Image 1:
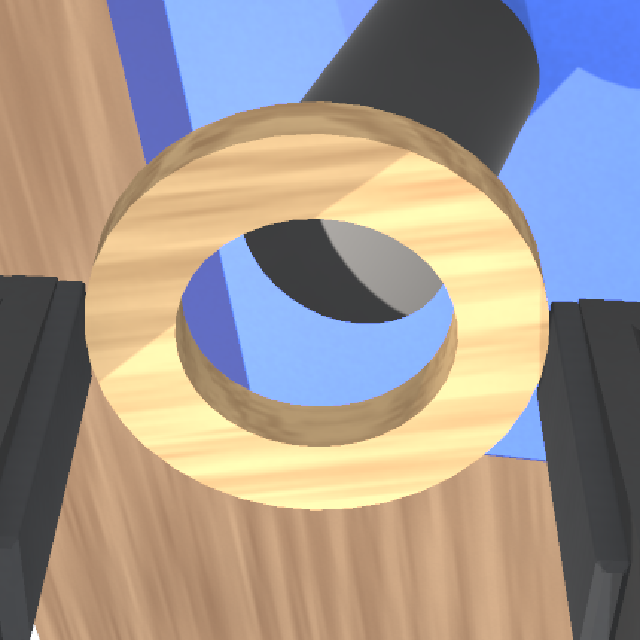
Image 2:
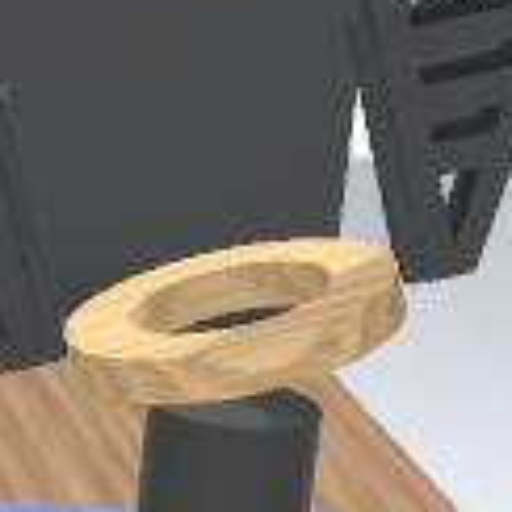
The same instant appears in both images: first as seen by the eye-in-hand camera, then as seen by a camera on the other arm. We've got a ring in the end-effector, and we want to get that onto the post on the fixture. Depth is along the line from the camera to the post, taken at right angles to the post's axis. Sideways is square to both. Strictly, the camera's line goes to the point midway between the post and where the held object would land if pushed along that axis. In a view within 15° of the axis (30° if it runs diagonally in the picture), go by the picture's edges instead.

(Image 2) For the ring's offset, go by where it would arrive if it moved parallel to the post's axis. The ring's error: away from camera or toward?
Away from the camera.
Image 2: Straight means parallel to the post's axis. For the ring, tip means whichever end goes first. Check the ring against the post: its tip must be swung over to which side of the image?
Left
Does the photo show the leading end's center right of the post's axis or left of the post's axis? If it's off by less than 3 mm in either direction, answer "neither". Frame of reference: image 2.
neither
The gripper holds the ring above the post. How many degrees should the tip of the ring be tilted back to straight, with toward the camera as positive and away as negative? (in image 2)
+4°
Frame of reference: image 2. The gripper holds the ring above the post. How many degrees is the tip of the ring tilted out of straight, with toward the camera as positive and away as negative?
-4°
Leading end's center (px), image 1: (318, 300)
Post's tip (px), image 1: (343, 231)
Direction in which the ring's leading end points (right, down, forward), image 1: [0.02, -0.60, 0.80]
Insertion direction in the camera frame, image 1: [0.34, -0.58, 0.75]
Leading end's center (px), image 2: (239, 341)
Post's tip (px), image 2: (235, 401)
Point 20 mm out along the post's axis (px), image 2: (258, 208)
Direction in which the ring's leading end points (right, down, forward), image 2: [0.23, 0.94, 0.24]
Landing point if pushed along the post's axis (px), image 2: (233, 393)
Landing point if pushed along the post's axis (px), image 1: (341, 261)
